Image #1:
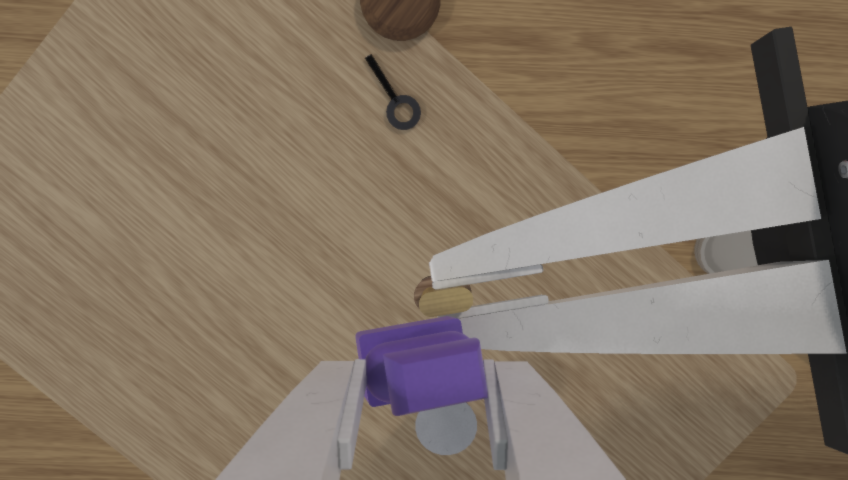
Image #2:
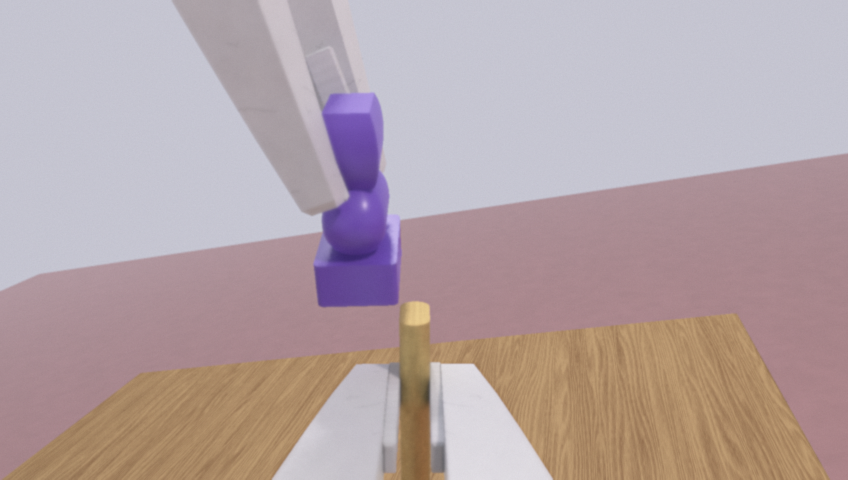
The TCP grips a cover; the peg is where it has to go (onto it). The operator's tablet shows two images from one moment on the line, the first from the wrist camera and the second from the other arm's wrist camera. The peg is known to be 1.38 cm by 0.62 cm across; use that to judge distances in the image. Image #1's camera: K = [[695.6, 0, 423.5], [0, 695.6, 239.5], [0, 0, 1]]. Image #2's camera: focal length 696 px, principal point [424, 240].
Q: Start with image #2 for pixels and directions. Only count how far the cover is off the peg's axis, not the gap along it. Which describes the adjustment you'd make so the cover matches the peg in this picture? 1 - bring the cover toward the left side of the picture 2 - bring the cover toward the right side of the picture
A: 2

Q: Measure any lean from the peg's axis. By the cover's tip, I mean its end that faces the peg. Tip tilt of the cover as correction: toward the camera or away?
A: As correction, the tip should be tilted 11° toward the camera.

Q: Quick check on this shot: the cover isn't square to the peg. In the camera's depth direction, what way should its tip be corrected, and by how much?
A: Toward the camera, 11°

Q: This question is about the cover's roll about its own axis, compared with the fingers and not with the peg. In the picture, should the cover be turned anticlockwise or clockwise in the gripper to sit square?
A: clockwise

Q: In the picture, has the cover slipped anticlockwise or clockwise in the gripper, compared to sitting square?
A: anticlockwise

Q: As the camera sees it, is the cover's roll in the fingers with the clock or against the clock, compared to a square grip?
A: against the clock

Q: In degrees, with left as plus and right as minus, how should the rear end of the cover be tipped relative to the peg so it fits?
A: -2°

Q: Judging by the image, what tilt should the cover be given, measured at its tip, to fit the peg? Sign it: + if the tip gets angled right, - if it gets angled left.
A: -2°

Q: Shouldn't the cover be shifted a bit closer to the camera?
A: Yes

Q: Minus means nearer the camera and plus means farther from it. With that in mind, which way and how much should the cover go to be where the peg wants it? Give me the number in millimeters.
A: -11.9 mm
